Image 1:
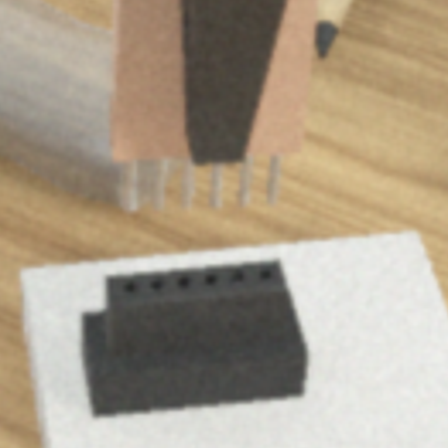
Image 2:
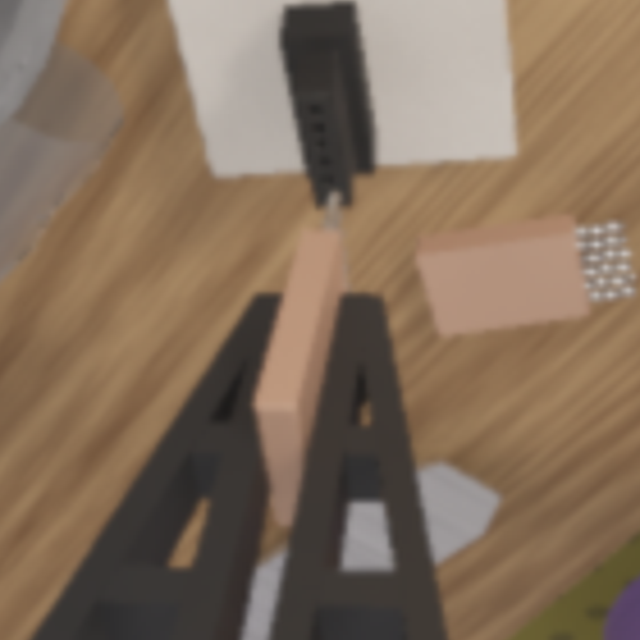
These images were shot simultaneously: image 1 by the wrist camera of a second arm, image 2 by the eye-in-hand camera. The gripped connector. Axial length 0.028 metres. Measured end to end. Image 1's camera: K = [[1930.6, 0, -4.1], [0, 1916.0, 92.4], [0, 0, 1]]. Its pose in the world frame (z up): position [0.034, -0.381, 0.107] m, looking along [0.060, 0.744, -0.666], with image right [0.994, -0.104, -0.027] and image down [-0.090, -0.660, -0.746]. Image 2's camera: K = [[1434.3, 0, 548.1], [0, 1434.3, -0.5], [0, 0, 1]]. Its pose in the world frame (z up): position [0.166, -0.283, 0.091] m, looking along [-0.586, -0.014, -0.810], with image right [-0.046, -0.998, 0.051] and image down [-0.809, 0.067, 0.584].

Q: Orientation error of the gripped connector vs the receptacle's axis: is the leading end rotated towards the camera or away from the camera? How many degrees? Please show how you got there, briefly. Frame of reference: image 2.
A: Leading end at (340, 242)
20 mm back along its center line: (303, 396)
If it were straight, that would be at (326, 400)
The difference has a component of 1.3 px towards the camera
At about 7.15 px/mm, that's 1.3 / 7.15 = 0.2 mm
Its rear end leans asin(0.2 / 20) = 1° that way, so its leading end points away from the camera
Final answer: Away, 1 degree

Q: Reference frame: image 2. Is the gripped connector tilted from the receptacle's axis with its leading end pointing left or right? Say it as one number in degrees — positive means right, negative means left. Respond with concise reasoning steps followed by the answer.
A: Leading end at (340, 242)
20 mm back along its center line: (303, 396)
If it were straight, that would be at (326, 400)
The difference has a component of 23.5 px left
At about 11.11 px/mm, that's 23.5 / 11.11 = 2.1 mm
Its rear end leans asin(2.1 / 20) = 6° that way, so its leading end points right
Final answer: 6

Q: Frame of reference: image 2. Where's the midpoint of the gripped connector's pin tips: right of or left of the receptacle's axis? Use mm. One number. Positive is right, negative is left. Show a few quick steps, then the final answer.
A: Leading end at (340, 242), receptacle at (323, 154)
Gap along the axis ≈ 12.7 mm
Pushed straight in, it lands at (348, 158)
Its miss has a component of 25.4 px right
Scale that way ≈ 9.24 px/mm
Offset = 25.4 / 9.24 = 2.7 mm
Final answer: 2.7

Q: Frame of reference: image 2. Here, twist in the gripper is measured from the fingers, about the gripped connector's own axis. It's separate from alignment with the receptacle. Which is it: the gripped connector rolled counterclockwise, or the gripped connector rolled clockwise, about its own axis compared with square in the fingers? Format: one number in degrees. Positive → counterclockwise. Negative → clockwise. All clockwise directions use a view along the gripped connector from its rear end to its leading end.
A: 0
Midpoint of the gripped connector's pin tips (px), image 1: (200, 205)
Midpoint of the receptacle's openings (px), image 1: (197, 279)
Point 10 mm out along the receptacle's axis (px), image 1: (201, 205)
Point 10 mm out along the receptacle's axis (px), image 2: (316, 219)
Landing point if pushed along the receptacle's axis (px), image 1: (194, 301)

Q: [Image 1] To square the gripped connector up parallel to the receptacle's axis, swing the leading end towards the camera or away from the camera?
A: Away
